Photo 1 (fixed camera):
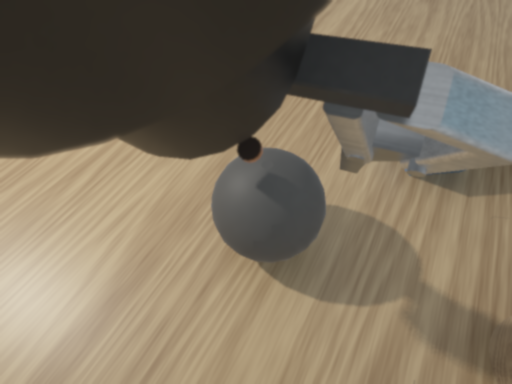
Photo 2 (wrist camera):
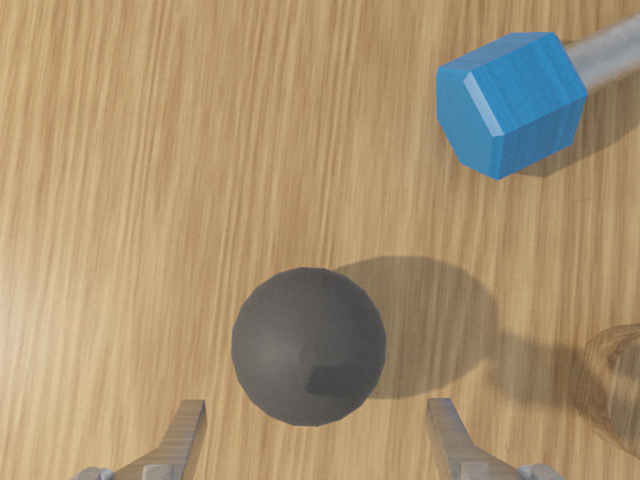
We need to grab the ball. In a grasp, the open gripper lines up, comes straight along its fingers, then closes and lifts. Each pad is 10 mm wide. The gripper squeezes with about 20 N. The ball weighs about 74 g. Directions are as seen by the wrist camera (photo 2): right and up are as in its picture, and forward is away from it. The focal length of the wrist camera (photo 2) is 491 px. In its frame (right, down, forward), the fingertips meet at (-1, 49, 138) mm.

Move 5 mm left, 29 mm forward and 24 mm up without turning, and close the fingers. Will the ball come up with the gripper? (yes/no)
no

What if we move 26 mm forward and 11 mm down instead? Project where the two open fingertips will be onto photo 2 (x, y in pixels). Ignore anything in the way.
(224, 419) and (409, 418)

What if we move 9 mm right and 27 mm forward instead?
(251, 384) and (435, 383)

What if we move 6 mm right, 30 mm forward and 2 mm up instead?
(244, 375) and (425, 374)
